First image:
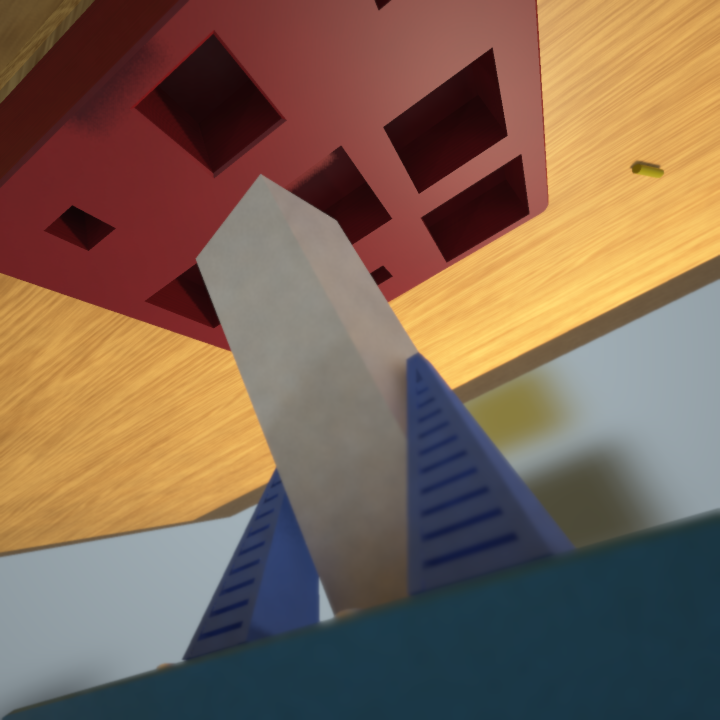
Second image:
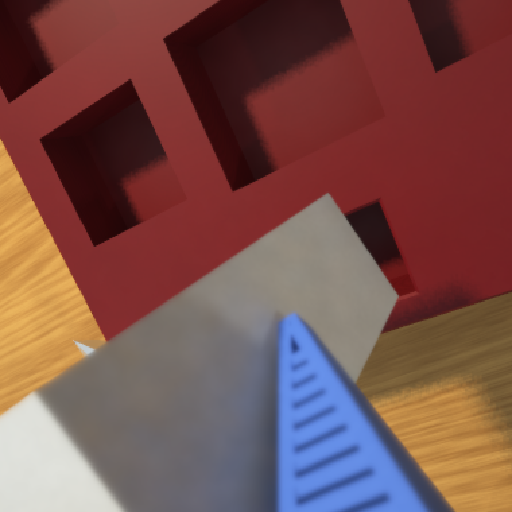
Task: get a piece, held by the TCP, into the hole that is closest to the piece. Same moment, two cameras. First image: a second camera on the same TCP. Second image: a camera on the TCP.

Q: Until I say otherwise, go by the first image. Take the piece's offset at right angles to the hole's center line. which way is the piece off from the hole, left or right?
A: right

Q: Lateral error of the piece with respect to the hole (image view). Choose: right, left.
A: Right

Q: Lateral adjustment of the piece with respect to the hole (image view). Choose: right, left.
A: Left

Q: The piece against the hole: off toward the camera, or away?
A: away

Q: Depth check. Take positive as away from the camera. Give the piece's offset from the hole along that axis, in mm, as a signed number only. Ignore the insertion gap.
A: +8

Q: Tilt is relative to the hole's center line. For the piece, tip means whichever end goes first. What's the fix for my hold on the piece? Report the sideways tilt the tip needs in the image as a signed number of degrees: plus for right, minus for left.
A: 6°

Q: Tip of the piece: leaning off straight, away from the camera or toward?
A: Away

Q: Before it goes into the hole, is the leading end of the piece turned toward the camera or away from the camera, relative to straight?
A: away

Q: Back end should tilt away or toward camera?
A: away

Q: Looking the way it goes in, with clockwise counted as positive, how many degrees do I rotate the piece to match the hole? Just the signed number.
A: +11

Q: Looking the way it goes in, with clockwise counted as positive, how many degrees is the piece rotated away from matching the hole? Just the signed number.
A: -11

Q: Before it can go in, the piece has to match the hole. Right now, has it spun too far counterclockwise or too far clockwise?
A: counterclockwise
